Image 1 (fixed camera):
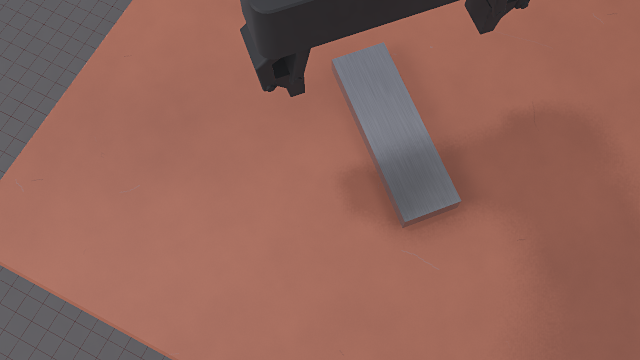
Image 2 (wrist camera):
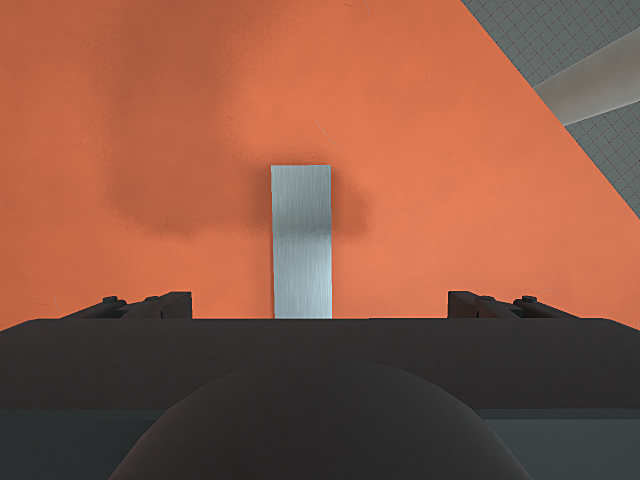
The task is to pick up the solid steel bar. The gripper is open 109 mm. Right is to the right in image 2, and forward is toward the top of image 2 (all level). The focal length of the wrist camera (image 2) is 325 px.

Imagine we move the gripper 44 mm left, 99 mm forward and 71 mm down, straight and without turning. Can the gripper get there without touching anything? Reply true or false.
true

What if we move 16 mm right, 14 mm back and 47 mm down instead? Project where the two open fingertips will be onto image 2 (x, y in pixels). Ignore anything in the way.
(252, 312) and (441, 312)

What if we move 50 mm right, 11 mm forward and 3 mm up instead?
(309, 292) and (571, 292)
